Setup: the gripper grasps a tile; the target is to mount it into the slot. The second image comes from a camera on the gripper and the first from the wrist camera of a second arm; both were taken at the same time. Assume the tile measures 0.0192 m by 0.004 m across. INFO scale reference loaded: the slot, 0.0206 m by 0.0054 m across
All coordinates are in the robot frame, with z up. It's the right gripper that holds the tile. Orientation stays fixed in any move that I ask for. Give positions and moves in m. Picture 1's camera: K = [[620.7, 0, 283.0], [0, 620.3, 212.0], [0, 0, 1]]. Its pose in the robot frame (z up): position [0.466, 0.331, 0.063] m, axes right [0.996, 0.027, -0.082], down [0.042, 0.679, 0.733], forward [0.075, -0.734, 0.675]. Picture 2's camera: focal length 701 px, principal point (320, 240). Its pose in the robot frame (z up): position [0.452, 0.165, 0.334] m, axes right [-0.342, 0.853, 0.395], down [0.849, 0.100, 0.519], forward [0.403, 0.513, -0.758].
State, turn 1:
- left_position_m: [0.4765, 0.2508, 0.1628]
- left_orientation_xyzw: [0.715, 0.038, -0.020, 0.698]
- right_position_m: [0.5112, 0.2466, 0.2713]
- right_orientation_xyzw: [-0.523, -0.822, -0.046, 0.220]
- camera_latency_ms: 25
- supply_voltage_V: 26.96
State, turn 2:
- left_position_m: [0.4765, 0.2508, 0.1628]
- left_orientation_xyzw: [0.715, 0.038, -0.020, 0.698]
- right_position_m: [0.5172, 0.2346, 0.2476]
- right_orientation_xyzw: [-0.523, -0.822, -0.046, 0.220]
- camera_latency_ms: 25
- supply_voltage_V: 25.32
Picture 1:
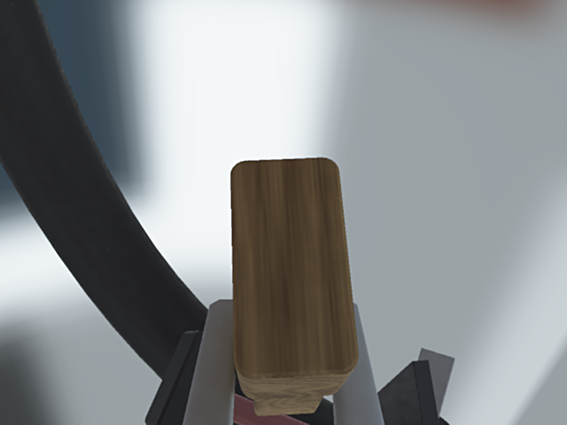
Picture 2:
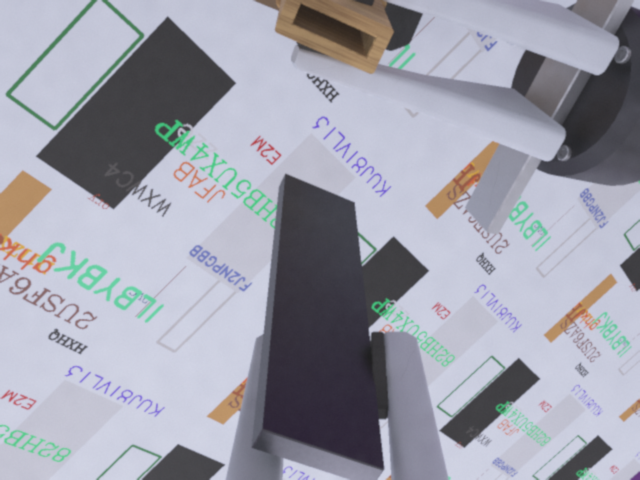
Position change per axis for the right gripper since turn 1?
[0.0060, -0.0120, -0.0237]
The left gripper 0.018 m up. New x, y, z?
[0.4765, 0.2508, 0.1808]
